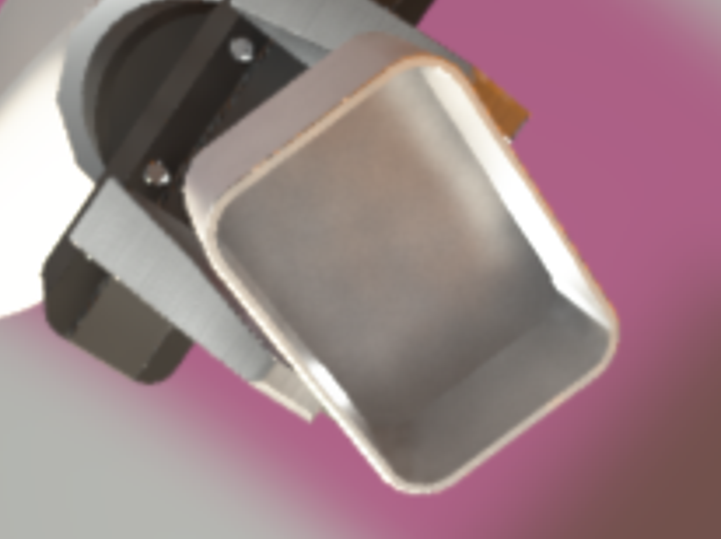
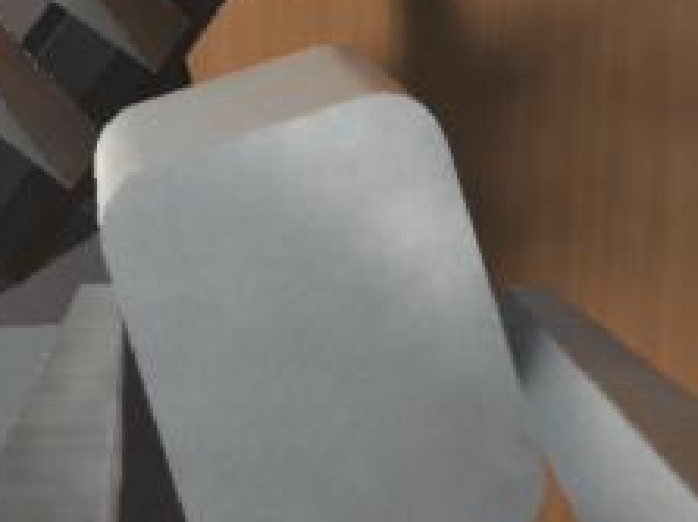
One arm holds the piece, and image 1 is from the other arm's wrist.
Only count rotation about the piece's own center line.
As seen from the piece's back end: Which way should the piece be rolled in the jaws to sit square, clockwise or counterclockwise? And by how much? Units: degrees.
Clockwise, 17.1°
